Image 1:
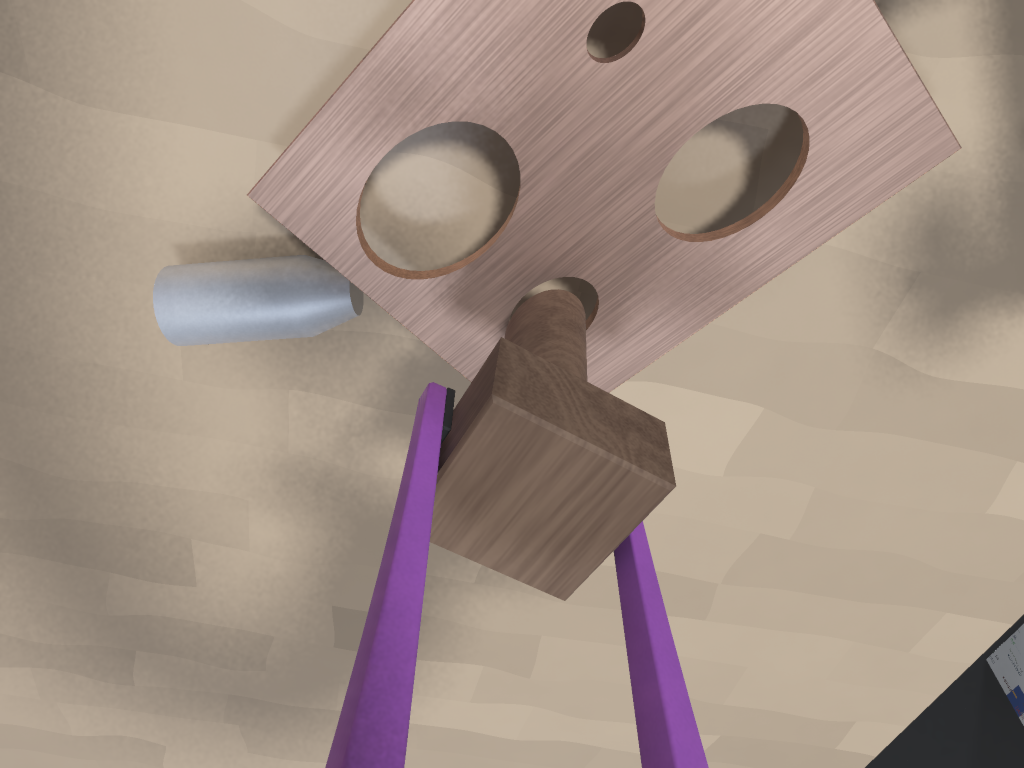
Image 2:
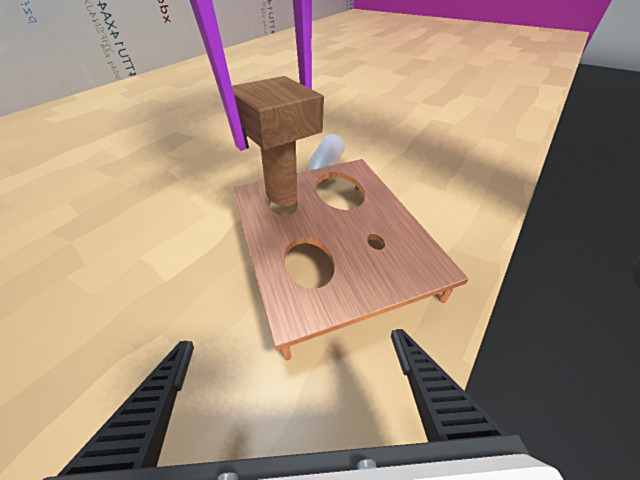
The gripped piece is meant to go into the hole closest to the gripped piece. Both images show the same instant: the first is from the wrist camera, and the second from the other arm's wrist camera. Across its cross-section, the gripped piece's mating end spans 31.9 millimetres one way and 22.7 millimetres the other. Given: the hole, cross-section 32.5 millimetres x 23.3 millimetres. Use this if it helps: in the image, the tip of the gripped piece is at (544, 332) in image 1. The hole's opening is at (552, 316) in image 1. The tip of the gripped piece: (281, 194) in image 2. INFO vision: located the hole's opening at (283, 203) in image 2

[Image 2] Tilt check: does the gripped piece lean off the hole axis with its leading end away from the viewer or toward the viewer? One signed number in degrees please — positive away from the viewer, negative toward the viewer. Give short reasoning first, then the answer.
If it were straight, the gripped piece would be seen about 53° from end-on
It's seen about 54° from end-on
Its back end leans 54 - 53 = 1° away from the viewer, so its leading end points toward the viewer
=> -1
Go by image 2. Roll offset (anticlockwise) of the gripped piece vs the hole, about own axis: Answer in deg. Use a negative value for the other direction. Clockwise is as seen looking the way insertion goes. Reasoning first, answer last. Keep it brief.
Across its leading end, its midline runs from (269, 199) to (293, 190)
Matched to the hole, that would run from (267, 197) to (294, 192)
So it's rolled about 17° anticlockwise
=> 17
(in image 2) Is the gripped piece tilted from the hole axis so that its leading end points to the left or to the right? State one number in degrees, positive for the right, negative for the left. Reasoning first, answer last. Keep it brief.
Leading end at (281, 194)
50 mm back along its center line: (277, 135)
If it were straight, that would be at (273, 136)
The difference has a component of 3.8 px to the right
At about 1.46 px/mm, that's 3.8 / 1.46 = 2.6 mm
Its back end leans asin(2.6 / 50) = 3° that way, so its leading end points to the left
=> -3
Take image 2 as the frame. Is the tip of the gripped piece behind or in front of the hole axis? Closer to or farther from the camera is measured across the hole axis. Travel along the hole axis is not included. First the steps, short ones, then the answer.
Image 2: leading end at (281, 194), hole at (283, 203)
Image 1: leading end at (544, 332), hole at (552, 316)
Let g be the gap along the axis, d the offset away from image 2's camera, and s the offset to the right in image 2
s ≈ -0.4 mm
In image 2 it looks 6.8 mm out along the axis: 0.78 g + 0.62 d = 6.8
In image 1 it looks -2.8 mm across the axis (right is positive): -0.86 d - 0.5 s = -2.8
Solving: g = 5.9 mm, d = 3.5 mm
=> behind
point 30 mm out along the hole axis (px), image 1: (554, 370)
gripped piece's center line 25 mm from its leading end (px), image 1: (541, 376)
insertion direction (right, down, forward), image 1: [0.03, -0.59, 0.81]
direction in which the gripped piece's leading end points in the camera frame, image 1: [0.07, -0.56, 0.83]
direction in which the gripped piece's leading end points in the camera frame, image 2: [-0.03, 0.71, 0.71]
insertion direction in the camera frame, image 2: [0.02, 0.69, 0.72]
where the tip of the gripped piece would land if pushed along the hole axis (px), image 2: (282, 200)
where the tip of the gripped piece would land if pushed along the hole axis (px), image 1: (544, 322)
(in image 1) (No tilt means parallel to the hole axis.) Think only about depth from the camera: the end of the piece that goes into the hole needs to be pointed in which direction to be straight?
Toward the camera
